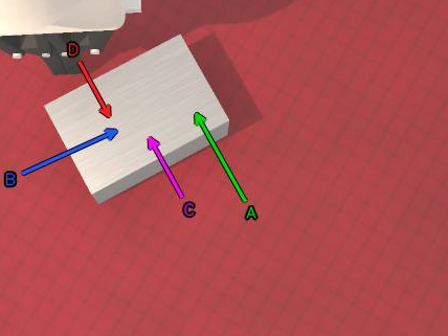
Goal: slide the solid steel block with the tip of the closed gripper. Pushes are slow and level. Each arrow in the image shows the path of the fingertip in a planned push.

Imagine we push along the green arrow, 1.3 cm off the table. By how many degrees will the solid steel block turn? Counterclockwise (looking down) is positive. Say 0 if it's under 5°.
23
